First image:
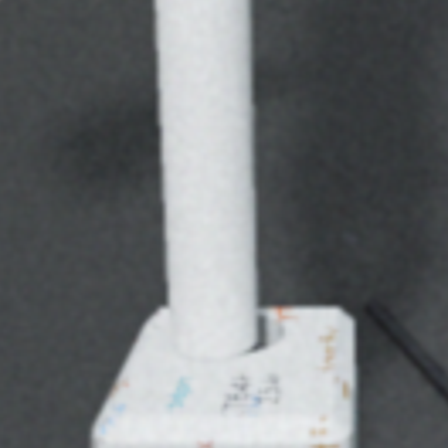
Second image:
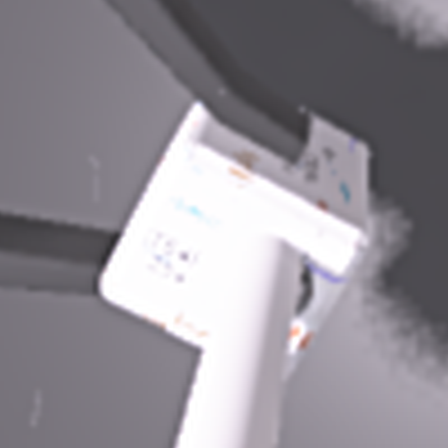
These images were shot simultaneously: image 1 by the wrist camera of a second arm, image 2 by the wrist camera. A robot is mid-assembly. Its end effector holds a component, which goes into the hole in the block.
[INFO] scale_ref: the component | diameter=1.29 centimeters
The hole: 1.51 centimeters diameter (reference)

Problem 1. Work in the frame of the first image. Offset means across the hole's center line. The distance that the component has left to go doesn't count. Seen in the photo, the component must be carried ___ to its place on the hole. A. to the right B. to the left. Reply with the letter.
A
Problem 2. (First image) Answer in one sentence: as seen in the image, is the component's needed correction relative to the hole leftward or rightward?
Its needed correction is rightward.
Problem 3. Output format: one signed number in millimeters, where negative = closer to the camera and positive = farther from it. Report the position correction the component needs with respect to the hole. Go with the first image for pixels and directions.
2.5
